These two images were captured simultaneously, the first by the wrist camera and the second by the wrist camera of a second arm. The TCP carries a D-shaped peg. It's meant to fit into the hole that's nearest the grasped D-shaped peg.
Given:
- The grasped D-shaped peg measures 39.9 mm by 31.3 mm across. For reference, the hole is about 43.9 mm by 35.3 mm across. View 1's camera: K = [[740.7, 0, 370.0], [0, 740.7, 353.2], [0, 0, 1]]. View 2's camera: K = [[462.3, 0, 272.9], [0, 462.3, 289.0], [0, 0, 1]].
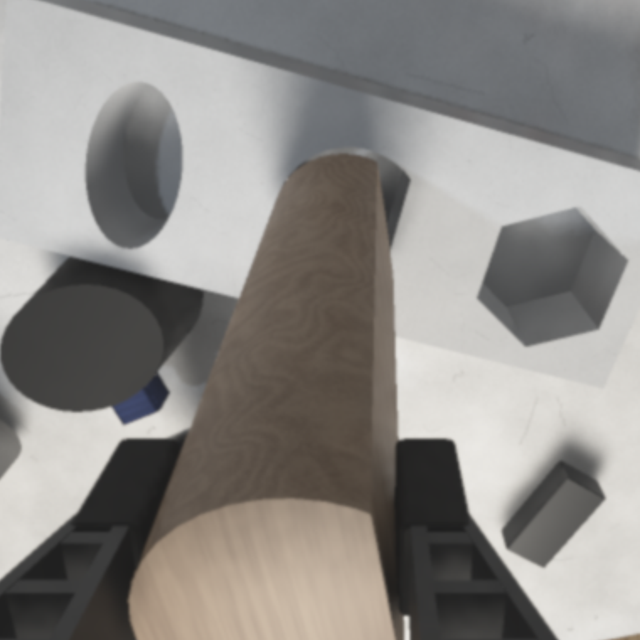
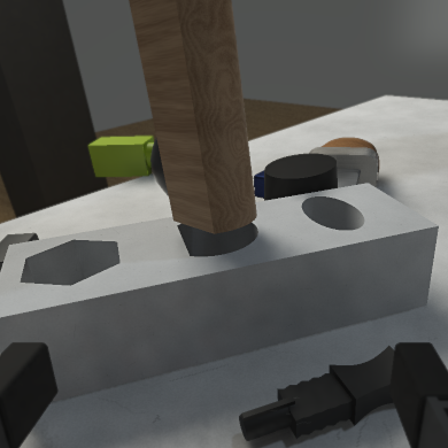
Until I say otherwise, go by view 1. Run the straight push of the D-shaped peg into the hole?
Not yet. Tilt the D-shaped peg's back end 6° toward the top of the picture, pivoting on its leading end. Turn it 23° clockwise, as seen from its back end. Move the D-shaped peg 0.2 cm toward the bottom of the picture. Then slide it straight in.
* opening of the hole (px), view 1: (349, 226)
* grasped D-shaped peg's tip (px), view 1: (344, 225)
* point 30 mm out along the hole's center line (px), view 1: (346, 256)
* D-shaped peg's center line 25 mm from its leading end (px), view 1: (340, 262)
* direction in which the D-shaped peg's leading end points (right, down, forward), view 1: [0.01, -0.51, 0.86]
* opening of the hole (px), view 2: (211, 234)
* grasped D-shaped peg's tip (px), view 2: (213, 219)
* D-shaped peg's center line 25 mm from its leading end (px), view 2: (204, 164)
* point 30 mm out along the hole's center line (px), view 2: (203, 171)
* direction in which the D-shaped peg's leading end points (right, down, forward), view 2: [0.10, 0.89, 0.44]
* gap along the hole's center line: 0.8 cm
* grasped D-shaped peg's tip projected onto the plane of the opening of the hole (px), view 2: (215, 235)
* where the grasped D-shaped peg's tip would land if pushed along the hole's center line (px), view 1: (345, 218)
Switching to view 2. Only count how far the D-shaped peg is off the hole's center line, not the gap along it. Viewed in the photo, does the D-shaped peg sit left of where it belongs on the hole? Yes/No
No
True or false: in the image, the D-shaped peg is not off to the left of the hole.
True
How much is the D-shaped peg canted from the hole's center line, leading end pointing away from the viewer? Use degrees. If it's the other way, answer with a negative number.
-6
